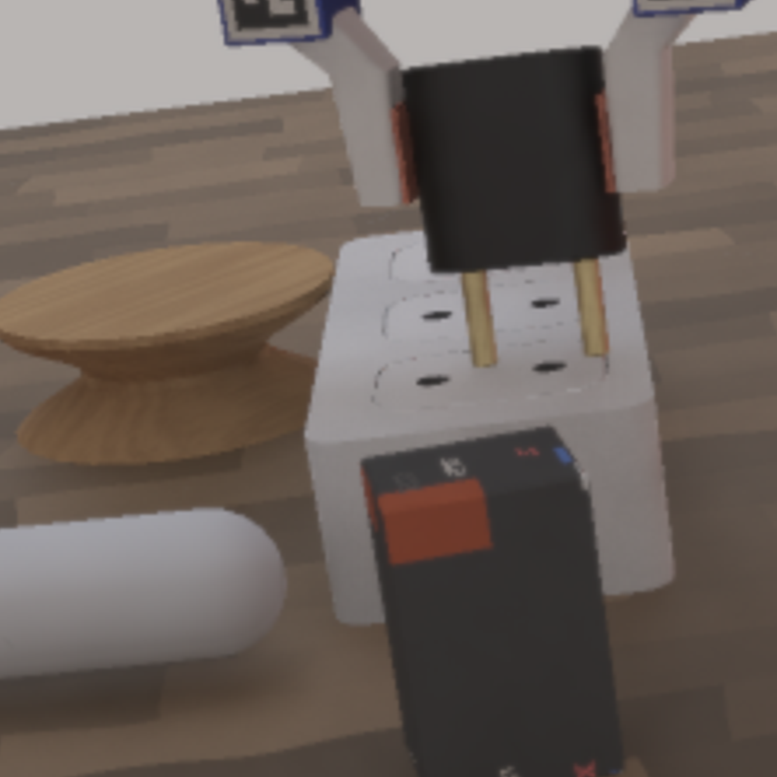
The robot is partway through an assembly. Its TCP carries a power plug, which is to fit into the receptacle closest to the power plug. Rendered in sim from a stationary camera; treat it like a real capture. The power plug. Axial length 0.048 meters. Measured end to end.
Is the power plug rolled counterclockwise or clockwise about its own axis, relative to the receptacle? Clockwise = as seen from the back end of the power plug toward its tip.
clockwise
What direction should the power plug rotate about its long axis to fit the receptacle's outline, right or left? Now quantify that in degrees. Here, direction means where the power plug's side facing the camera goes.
right, 16°
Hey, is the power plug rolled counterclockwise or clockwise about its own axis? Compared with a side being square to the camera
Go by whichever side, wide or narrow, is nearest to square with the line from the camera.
clockwise
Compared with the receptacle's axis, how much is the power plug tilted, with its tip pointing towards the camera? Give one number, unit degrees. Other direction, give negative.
11
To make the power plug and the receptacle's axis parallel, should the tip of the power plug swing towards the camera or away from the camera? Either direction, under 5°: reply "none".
away
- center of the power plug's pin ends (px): (541, 361)
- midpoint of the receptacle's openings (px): (491, 373)
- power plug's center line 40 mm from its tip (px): (508, 108)
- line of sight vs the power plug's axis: 85°
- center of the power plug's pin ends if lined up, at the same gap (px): (490, 367)
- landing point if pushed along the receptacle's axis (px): (542, 367)
